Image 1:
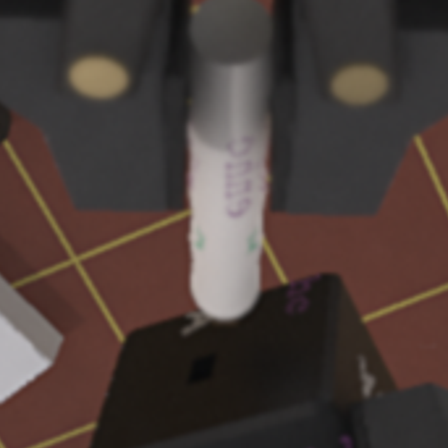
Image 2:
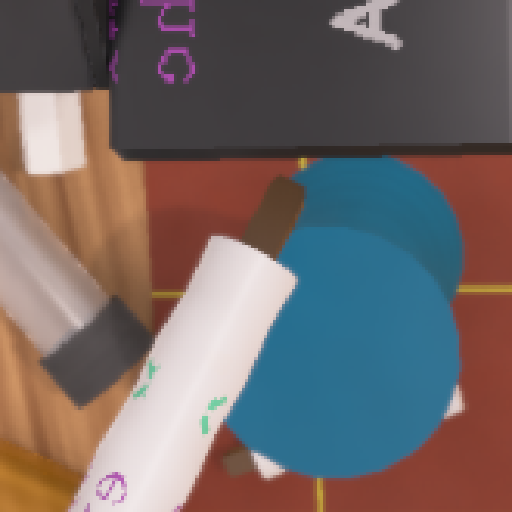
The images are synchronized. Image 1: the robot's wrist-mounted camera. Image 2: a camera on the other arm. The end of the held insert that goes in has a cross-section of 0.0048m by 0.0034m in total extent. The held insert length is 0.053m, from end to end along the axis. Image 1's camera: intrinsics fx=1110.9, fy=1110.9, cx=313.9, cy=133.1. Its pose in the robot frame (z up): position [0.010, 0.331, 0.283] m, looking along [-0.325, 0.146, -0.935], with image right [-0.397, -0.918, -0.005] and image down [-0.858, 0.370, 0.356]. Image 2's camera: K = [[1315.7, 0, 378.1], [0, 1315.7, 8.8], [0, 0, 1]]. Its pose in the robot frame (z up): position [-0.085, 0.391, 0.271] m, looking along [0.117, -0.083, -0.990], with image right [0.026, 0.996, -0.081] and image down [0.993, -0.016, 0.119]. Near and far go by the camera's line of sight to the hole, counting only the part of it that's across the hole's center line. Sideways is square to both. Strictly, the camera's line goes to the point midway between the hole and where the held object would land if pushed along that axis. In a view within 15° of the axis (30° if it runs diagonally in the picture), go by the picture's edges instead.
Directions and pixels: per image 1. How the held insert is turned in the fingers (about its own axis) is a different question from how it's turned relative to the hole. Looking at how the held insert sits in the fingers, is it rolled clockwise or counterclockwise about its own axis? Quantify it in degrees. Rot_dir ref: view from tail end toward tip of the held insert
Hard to tell from this view: somewhere between 12 degrees clockwise and 18 degrees counterclockwise. A closer look or another angle would help.
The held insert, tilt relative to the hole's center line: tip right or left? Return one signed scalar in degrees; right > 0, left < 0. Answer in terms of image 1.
-15
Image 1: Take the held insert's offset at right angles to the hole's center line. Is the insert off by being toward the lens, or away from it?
Away from the lens, 2.3 mm.
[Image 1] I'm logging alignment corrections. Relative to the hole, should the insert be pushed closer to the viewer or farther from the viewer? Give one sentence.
It should be pushed closer to the viewer.
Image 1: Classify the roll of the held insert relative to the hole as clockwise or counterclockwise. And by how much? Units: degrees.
Can't tell exactly from this view: probably between 12 degrees clockwise and 18 degrees counterclockwise. A closer look or another angle would help.
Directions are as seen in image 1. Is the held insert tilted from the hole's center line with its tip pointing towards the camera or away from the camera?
Away
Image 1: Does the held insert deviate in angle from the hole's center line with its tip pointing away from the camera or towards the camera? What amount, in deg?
31 degrees away
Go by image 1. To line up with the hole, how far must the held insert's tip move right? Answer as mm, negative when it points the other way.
-6.4
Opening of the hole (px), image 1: (201,368)
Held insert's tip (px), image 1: (224,312)
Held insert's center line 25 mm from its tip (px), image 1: (227,199)
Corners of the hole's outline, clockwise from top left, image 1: (192,359), (217,352), (211,378), (186,385)
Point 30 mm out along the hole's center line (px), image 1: (93,192)
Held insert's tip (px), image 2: (292,185)
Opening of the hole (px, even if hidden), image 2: (342,144)
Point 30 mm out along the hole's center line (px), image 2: (347,480)
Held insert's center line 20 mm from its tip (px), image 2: (188,384)
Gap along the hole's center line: 4.2 mm
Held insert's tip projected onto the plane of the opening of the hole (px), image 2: (292,140)
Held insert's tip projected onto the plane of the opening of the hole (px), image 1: (237,334)
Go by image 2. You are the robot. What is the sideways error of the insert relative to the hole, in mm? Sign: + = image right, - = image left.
-4.6 mm
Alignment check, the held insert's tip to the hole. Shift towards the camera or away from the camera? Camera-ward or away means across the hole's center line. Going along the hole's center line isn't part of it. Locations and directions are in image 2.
Towards
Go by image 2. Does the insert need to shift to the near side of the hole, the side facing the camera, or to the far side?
near
